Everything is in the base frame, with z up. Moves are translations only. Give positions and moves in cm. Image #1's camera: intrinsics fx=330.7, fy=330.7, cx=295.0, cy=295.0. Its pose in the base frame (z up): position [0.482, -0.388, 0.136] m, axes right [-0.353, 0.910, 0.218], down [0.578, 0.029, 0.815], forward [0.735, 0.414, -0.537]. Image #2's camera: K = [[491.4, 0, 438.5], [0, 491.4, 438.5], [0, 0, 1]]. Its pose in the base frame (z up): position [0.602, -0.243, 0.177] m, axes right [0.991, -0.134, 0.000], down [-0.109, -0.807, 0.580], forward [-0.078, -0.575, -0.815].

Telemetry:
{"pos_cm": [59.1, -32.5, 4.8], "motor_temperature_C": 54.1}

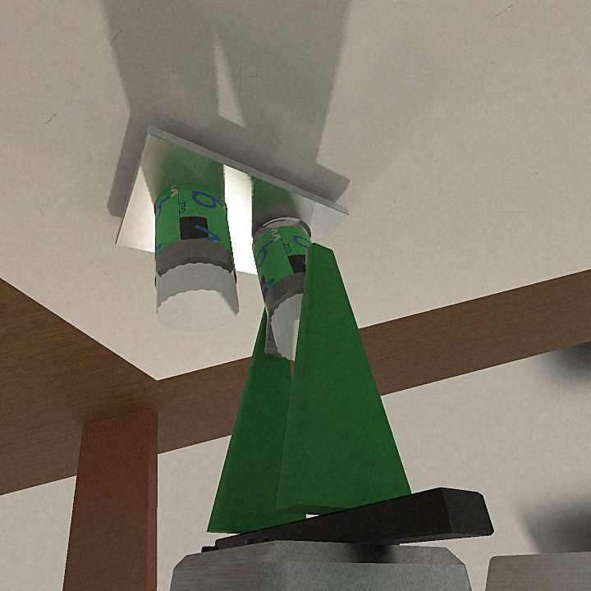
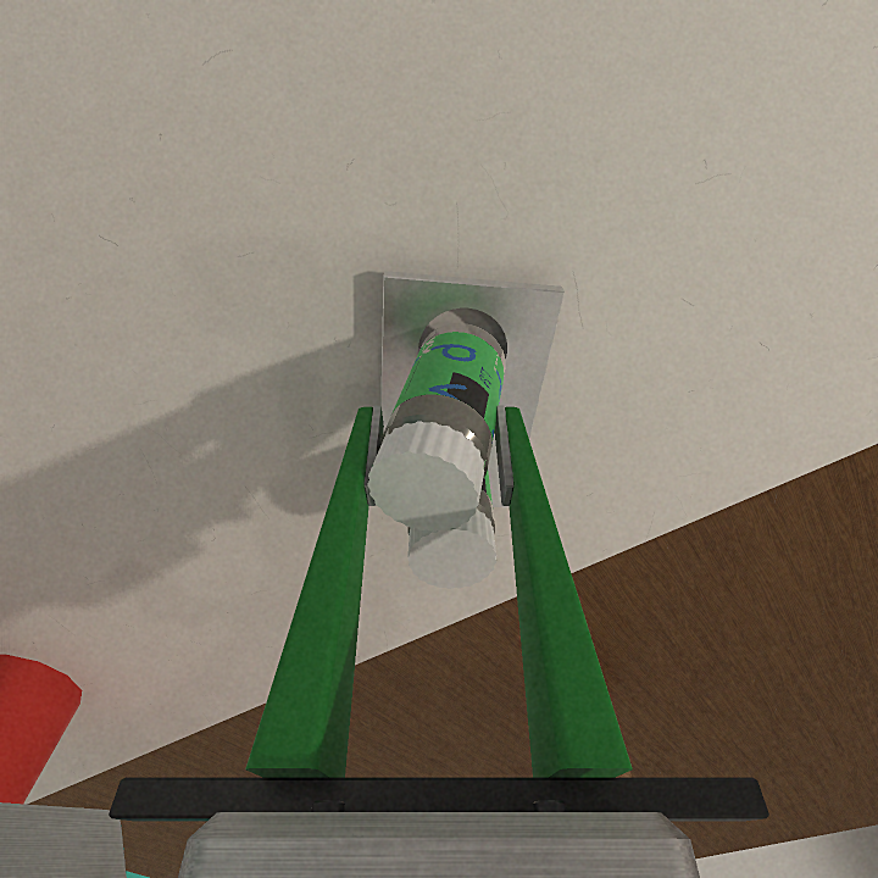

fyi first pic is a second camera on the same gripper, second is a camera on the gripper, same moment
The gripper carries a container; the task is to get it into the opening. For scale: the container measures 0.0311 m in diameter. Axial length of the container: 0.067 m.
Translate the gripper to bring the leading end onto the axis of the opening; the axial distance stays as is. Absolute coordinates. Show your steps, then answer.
Now at [59.1, -32.5, 4.8]
Move by [0.0, 0.2, 0.0]
x: 59.1 + 0.0 = 59.1
y: -32.5 + 0.2 = -32.3
z: 4.8 + 0.0 = 4.8
So: [59.1, -32.3, 4.8]

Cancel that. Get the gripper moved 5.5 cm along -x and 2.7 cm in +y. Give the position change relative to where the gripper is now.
[-5.5, 2.7, 0.0]

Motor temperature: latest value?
54.1 C
